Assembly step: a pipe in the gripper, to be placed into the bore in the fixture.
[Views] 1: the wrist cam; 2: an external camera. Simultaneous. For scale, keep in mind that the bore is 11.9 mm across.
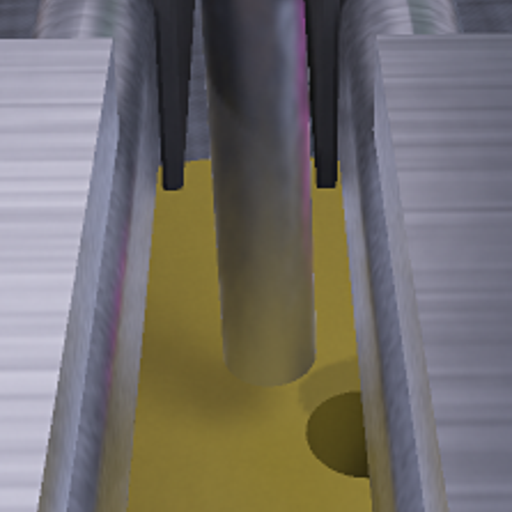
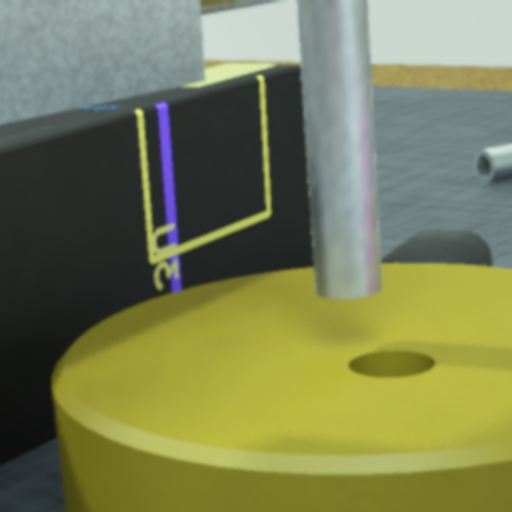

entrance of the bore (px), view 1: (364, 433)
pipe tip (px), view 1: (269, 353)
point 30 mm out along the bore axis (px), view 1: (370, 192)
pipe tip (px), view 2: (348, 290)
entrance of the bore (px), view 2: (391, 363)
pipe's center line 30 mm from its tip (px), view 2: (336, 77)
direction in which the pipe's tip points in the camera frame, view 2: [0.11, 0.94, 0.31]
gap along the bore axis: 8.6 mm
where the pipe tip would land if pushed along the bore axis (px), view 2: (350, 347)
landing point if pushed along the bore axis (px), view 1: (270, 417)
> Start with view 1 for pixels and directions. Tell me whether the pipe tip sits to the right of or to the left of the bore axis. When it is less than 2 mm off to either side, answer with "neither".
left
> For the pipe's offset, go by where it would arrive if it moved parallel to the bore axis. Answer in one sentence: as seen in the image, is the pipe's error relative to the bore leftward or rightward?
Its error is leftward.
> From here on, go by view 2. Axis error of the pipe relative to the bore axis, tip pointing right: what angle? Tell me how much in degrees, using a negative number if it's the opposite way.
1
